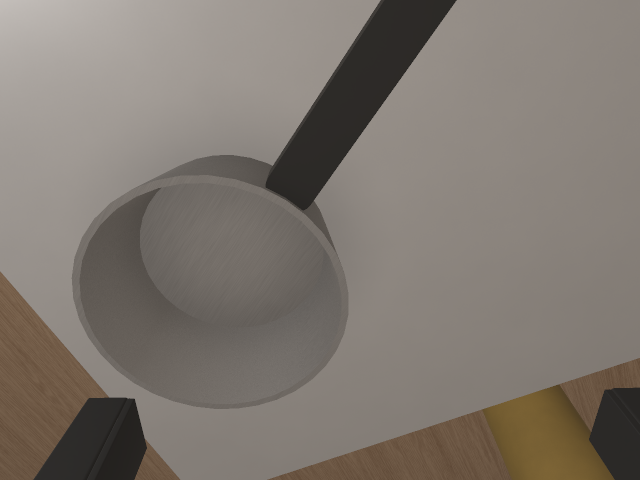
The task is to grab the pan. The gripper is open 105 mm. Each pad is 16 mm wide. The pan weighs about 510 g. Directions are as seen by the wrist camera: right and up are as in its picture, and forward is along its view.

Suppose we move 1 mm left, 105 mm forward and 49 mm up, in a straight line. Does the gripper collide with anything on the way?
No

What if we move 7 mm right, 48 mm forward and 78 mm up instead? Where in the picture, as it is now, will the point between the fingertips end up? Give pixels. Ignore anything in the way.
(372, 130)

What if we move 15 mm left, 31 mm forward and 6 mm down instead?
(307, 398)
